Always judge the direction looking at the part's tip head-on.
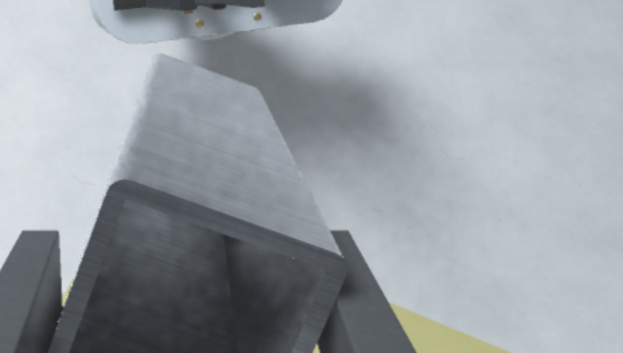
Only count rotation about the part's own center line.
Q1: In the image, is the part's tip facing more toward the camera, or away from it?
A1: Away
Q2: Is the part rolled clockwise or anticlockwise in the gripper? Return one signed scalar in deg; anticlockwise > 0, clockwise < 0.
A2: 20
